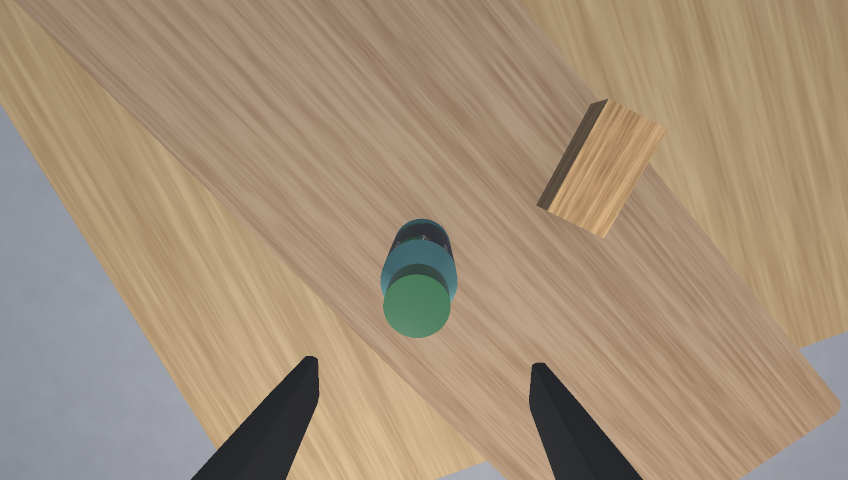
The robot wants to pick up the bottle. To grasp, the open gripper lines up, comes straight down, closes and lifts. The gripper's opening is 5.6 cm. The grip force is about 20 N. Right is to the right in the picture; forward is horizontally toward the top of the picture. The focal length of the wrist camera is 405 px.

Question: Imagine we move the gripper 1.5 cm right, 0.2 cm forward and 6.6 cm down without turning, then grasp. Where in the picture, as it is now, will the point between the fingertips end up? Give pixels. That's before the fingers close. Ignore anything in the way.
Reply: [462, 290]

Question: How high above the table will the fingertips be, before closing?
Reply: 10.4 cm

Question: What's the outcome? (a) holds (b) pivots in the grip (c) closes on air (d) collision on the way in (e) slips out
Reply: d
